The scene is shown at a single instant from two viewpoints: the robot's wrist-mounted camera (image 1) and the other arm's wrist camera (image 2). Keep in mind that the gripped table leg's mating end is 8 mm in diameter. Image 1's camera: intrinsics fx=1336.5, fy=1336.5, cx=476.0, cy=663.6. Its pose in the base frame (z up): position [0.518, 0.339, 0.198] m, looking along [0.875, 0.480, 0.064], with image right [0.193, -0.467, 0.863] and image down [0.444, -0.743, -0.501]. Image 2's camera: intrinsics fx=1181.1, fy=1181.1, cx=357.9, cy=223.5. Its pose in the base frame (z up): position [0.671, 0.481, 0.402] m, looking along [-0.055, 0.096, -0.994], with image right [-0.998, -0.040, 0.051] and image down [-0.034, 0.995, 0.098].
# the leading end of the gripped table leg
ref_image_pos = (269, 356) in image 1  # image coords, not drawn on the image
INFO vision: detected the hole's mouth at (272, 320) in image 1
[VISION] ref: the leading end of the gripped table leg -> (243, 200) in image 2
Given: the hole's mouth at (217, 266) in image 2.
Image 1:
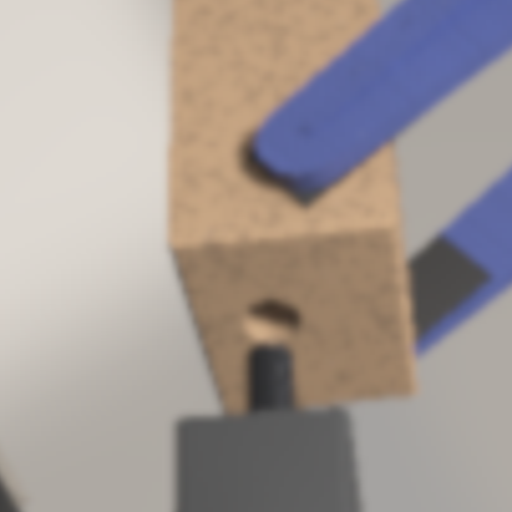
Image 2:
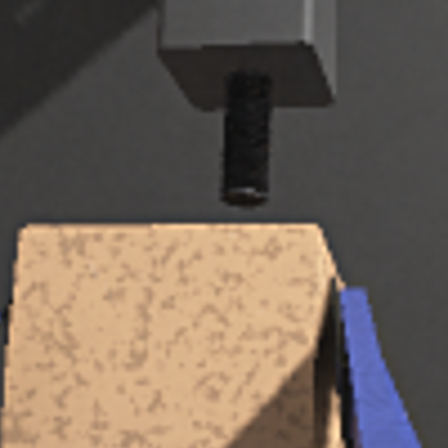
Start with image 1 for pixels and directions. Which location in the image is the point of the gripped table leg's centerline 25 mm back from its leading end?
(272, 481)
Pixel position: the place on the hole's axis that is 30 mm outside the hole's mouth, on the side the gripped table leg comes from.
(276, 464)
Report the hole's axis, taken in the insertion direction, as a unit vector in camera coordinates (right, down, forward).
[-0.09, -0.88, 0.47]
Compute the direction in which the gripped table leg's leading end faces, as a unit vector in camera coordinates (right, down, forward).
[-0.09, -0.88, 0.47]
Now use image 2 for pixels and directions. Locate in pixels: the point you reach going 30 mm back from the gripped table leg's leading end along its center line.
(251, 34)
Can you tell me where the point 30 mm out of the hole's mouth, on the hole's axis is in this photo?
(227, 94)
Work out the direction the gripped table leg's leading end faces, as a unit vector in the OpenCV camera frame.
[-0.02, 0.95, -0.30]
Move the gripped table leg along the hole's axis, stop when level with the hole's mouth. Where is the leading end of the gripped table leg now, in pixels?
(240, 265)
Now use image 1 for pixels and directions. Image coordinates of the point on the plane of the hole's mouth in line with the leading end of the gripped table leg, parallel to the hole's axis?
(268, 305)
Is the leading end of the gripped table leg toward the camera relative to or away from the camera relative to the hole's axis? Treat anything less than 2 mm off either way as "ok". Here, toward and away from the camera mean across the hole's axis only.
Toward
